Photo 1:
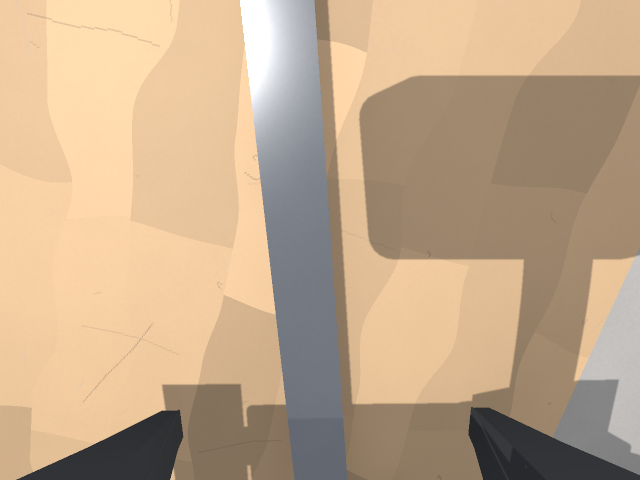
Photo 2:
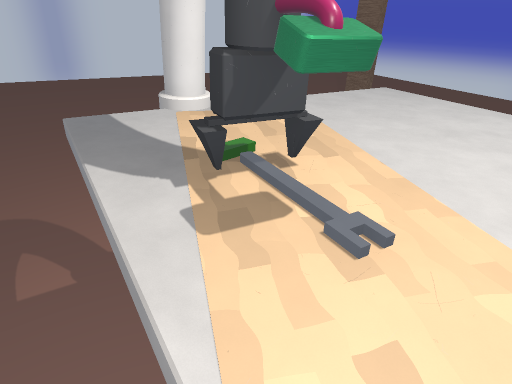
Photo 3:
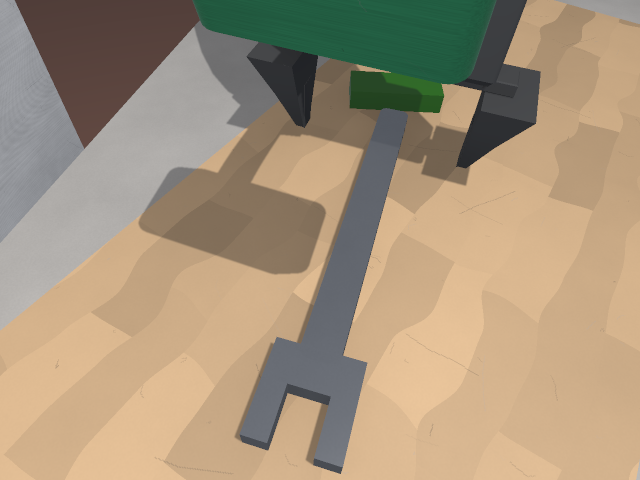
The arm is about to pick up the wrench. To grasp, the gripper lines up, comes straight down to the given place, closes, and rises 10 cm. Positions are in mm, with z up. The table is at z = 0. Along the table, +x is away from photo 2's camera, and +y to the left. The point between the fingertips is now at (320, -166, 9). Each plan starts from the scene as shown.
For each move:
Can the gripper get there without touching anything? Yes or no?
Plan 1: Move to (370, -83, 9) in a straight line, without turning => No
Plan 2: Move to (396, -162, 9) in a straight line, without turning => No
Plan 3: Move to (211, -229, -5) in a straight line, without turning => No
